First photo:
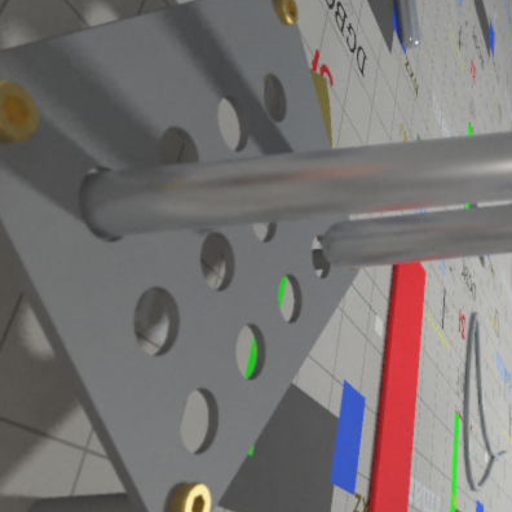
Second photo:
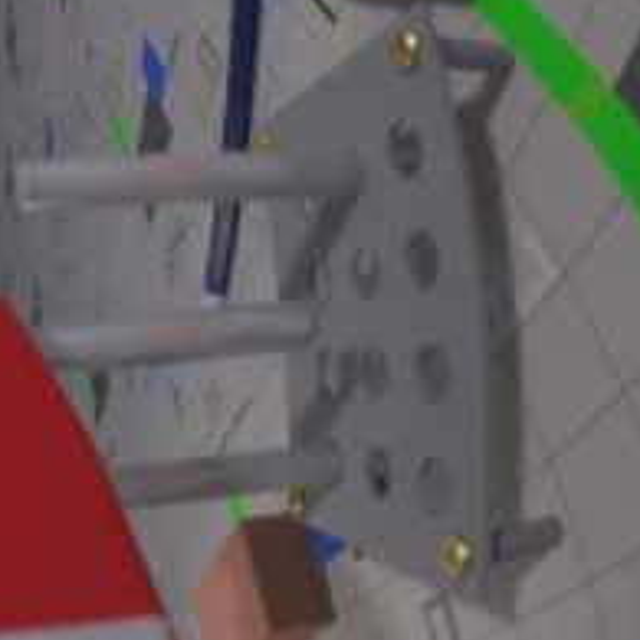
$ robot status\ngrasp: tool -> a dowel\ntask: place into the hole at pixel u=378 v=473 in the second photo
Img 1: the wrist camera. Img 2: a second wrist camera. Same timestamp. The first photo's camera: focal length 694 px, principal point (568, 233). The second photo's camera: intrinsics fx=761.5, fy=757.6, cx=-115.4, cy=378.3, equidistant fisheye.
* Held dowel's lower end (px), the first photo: (324, 246)
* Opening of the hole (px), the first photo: (157, 321)
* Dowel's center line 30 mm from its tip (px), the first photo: (497, 229)
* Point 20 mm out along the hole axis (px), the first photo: (300, 309)
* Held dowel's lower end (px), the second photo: (316, 323)
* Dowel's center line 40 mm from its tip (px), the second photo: (80, 347)
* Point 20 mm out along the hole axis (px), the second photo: (280, 487)
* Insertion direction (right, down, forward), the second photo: [0.99, -0.09, -0.07]
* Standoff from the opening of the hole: 13.1 mm
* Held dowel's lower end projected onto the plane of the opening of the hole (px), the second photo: (380, 318)
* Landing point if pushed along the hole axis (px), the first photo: (250, 253)
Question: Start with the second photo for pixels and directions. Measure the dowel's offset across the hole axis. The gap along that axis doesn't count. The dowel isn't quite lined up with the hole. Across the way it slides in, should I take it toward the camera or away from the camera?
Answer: away
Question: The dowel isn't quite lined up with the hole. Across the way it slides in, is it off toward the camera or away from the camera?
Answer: toward
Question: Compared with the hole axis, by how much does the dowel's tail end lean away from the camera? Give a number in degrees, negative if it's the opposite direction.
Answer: 1
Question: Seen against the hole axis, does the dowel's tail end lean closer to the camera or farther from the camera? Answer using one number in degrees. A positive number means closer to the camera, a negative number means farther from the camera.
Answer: -1
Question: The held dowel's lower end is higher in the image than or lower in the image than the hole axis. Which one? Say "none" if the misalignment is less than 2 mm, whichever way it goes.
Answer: Higher
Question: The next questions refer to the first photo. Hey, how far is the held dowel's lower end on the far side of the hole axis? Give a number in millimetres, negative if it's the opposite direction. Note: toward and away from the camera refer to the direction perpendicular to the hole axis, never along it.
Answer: 25.1
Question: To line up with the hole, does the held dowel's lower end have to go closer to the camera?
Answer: Yes
